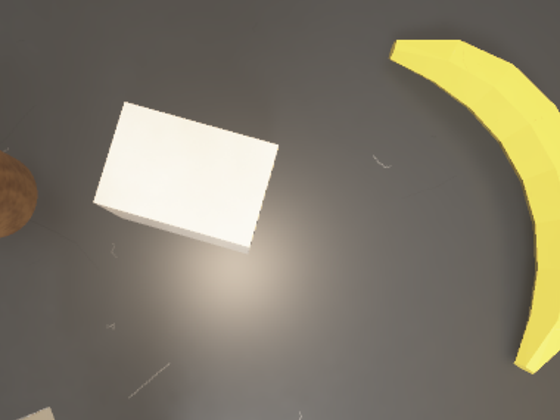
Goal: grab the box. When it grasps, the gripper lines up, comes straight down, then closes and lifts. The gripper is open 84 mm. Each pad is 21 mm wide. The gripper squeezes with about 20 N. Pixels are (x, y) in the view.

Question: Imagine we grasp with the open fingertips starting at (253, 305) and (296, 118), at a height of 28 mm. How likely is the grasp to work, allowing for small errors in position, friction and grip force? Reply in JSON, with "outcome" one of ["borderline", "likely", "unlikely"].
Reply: {"outcome": "likely"}
